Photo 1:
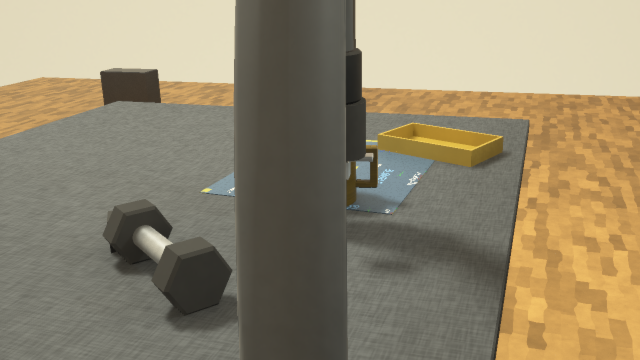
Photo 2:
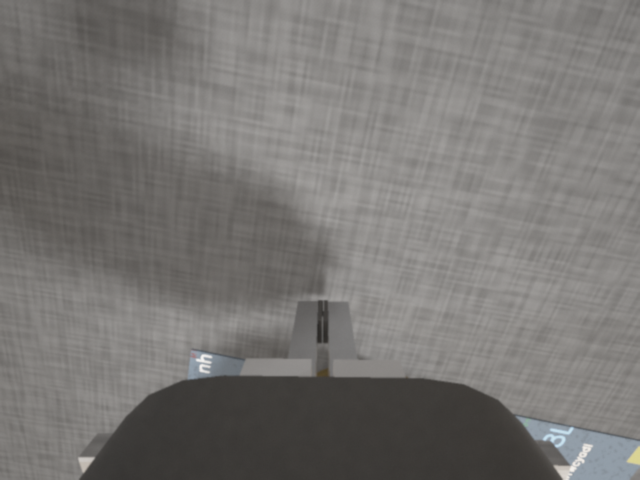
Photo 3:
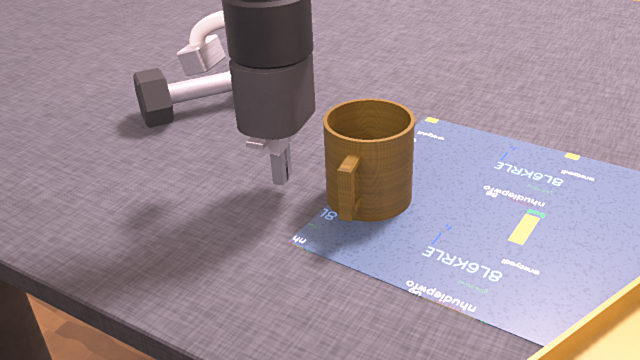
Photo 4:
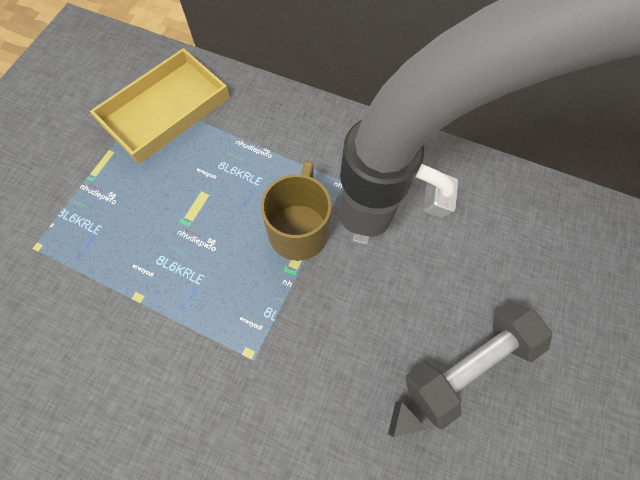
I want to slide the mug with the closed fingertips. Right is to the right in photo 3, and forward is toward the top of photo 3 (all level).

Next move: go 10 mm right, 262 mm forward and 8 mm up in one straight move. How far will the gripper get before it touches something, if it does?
About 225 mm
